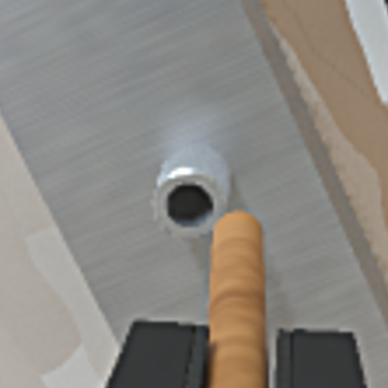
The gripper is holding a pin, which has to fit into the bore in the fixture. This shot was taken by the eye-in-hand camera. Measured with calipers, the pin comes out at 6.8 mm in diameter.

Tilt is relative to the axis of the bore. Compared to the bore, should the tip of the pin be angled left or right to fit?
Right.
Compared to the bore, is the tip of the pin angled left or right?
Left.
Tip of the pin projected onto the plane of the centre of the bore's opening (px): (244, 182)
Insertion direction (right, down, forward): [0.02, -0.32, 0.95]
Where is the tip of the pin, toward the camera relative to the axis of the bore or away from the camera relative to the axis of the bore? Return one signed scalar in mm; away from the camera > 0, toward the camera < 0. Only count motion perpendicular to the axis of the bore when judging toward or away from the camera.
-5.2
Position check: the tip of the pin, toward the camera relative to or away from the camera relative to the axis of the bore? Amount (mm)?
5.2 mm toward
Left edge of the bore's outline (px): (166, 201)
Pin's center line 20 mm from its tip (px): (237, 292)
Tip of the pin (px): (238, 235)
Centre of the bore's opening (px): (189, 205)
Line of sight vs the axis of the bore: 19°
